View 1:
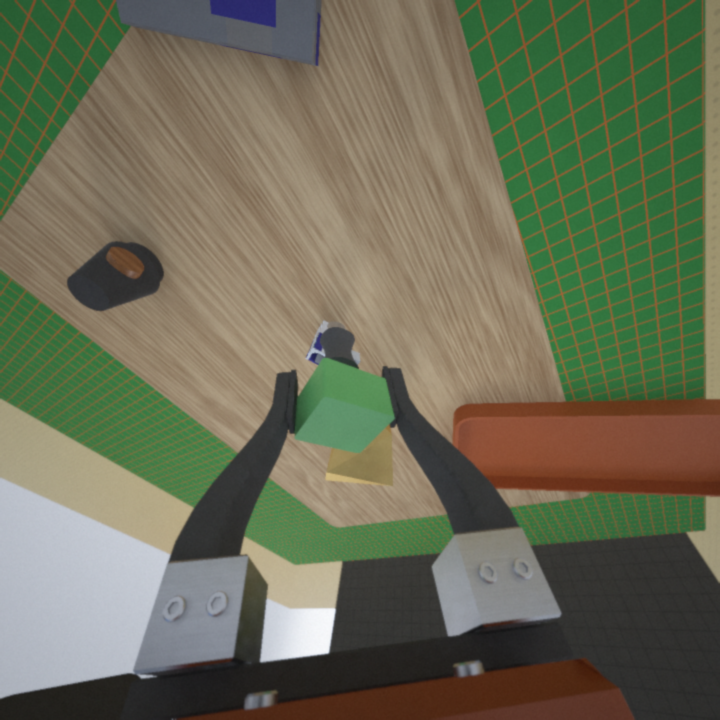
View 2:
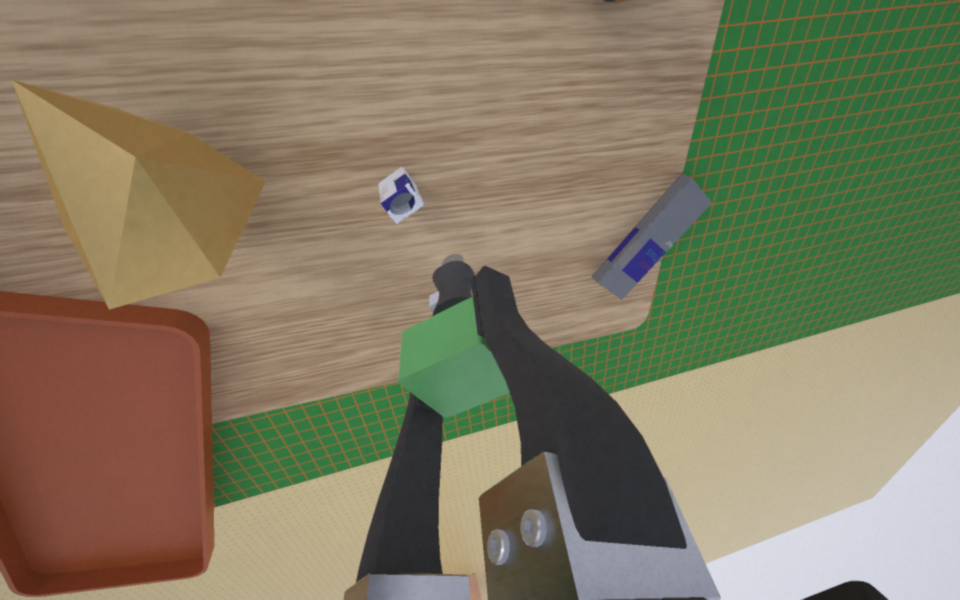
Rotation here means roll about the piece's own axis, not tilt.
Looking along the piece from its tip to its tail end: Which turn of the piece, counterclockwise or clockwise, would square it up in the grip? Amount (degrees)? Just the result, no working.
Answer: Clockwise, 28 degrees

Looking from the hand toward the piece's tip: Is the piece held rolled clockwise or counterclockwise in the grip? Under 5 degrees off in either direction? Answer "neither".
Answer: Clockwise

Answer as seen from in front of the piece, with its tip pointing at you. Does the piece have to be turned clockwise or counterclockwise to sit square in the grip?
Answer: Clockwise
